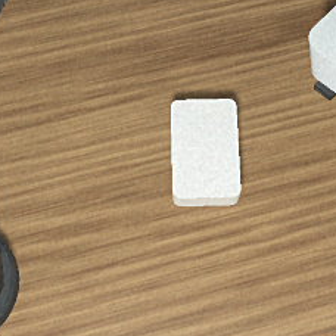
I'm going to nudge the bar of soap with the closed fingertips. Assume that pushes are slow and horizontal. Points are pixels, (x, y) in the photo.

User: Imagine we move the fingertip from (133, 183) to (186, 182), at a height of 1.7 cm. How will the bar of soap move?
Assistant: It slides, and turns counterclockwise by about 25° (seen from above).
